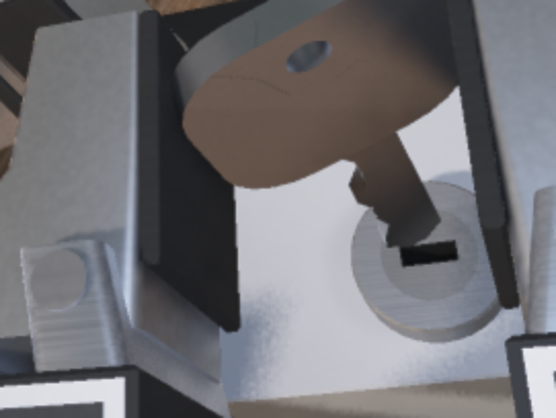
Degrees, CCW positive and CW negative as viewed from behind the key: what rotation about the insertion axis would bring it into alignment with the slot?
-19°
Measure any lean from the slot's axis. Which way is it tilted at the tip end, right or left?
right
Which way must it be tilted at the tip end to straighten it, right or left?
left
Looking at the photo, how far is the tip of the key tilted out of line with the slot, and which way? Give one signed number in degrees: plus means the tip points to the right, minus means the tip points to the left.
4°
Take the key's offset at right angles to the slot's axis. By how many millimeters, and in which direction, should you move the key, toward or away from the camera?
4.6 mm away from the camera
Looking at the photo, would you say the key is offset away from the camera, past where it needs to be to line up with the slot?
No
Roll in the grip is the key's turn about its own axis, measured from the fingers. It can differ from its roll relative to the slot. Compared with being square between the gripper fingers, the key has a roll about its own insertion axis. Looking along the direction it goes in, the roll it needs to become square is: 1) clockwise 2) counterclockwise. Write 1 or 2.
1
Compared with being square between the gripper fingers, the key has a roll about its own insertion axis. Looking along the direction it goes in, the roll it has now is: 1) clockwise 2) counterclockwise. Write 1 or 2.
2
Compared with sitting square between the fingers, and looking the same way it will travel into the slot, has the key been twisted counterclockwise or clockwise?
counterclockwise
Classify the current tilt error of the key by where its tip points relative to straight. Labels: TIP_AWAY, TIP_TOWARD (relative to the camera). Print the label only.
TIP_TOWARD
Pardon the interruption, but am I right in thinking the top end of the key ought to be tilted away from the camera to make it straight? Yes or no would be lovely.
No
